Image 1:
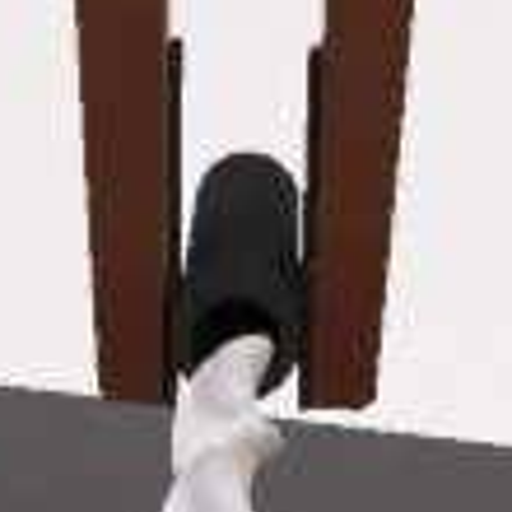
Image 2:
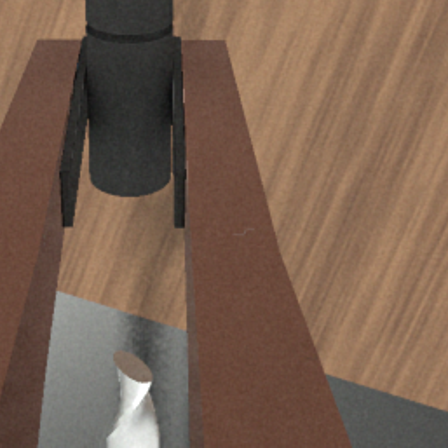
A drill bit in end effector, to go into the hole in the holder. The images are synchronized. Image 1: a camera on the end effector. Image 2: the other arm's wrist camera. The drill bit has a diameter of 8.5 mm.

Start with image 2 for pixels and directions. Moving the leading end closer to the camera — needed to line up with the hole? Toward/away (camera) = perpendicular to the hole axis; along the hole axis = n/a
No
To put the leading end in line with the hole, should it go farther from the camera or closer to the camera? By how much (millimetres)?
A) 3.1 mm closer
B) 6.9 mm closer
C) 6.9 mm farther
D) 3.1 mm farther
C
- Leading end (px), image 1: (233, 374)
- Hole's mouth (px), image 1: (236, 343)
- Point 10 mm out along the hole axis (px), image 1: (233, 377)
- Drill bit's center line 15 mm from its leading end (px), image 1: (227, 438)
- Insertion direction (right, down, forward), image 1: [-0.01, -0.44, 0.90]
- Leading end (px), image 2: (132, 366)
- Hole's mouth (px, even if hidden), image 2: (130, 174)
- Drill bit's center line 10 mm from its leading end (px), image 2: (132, 417)
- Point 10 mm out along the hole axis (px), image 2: (130, 232)
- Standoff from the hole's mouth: 29.5 mm
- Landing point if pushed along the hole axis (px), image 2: (131, 200)
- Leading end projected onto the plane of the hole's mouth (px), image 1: (242, 272)
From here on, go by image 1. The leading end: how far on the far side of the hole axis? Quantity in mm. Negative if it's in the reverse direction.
-6.9
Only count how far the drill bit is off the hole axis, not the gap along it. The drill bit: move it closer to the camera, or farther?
Farther
